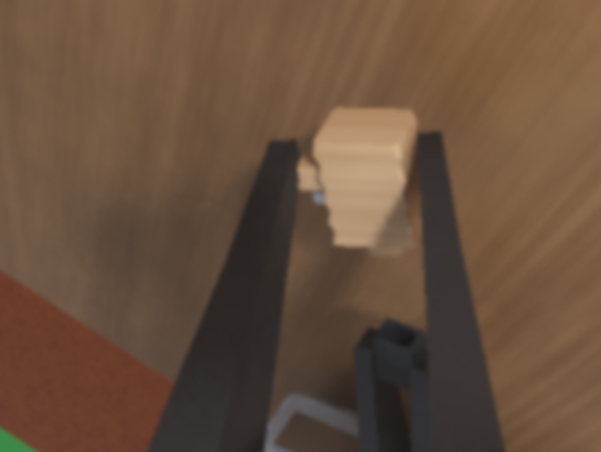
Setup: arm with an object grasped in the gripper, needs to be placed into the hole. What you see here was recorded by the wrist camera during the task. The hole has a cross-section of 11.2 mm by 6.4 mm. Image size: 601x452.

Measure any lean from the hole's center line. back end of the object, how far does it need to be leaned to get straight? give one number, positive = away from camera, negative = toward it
-9°
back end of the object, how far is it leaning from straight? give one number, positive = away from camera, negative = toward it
+9°
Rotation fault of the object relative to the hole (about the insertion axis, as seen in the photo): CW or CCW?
CCW
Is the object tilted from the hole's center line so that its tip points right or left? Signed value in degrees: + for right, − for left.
3
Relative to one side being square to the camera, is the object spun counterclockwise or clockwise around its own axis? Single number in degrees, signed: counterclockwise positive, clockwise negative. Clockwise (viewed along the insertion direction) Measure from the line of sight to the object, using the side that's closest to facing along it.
-21
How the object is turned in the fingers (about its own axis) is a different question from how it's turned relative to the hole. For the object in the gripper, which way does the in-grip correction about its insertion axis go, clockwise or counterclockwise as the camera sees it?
counterclockwise
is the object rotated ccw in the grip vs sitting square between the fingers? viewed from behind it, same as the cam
no
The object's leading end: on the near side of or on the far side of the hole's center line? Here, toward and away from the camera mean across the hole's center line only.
Far side
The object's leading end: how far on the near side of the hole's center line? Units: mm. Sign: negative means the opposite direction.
-5.4
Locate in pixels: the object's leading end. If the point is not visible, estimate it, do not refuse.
[386, 250]
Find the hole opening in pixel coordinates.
[399, 334]
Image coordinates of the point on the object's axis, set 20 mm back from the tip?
[377, 196]
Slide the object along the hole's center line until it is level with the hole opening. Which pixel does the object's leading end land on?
[395, 321]
